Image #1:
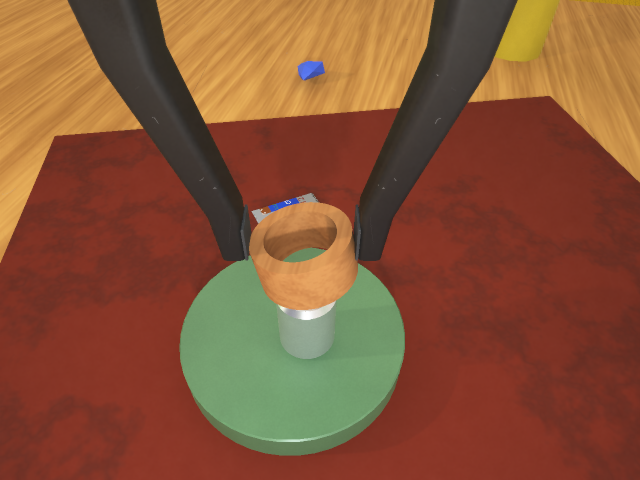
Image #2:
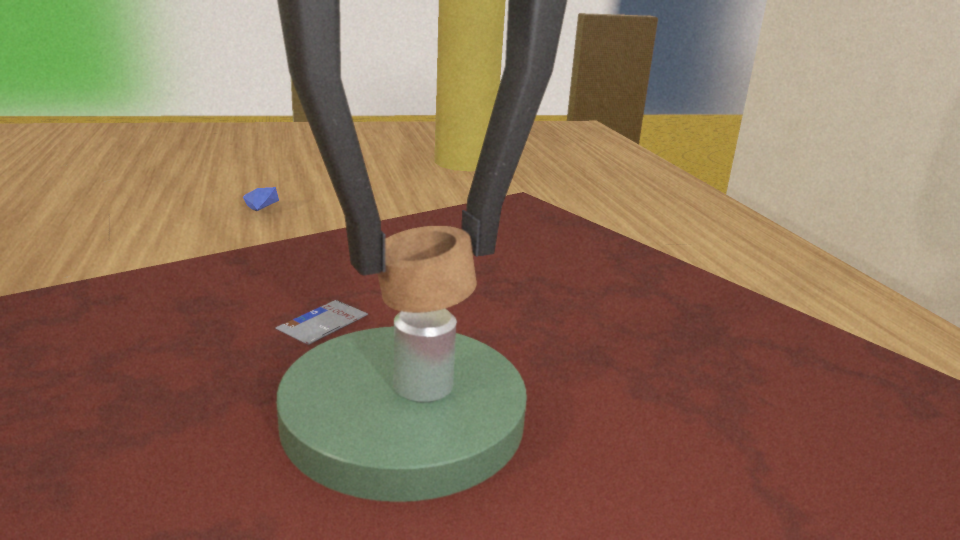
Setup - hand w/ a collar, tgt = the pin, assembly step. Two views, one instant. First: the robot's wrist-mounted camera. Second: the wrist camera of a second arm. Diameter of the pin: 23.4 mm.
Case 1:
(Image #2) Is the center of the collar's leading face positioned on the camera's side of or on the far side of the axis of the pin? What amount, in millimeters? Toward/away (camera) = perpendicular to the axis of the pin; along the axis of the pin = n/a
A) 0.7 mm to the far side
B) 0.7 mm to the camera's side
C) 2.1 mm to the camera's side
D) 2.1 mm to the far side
A

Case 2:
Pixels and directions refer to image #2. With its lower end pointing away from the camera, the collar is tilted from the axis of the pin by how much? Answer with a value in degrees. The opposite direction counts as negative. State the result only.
1.2

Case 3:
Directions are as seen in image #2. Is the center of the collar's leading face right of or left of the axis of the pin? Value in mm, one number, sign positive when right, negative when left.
1.2

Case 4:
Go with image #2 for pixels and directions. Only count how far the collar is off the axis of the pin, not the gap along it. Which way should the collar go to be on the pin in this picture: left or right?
left

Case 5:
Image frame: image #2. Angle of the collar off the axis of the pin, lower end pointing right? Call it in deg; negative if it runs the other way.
10.4

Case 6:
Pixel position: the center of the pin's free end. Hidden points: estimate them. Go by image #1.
(306, 290)

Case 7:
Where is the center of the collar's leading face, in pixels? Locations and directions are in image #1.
(309, 271)

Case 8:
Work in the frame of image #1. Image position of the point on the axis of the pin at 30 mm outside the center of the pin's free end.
(304, 234)

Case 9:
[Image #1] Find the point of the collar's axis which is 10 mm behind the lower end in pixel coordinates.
(304, 252)

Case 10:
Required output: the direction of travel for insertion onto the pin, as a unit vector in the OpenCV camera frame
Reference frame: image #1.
[-0.01, 0.69, 0.72]

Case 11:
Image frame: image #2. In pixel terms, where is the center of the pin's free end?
(425, 316)

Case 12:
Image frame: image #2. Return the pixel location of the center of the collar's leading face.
(429, 289)

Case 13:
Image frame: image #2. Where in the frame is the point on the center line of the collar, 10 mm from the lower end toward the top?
(425, 265)

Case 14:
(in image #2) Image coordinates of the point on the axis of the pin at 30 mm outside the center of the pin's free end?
(427, 242)

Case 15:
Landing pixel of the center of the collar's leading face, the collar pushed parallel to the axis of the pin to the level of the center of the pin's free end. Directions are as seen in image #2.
(428, 315)

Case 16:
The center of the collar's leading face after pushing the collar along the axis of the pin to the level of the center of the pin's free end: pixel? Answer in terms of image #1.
(309, 290)

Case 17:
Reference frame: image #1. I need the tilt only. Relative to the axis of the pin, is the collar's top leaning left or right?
Left

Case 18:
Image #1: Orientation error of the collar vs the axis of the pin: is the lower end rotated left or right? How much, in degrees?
9.8° right
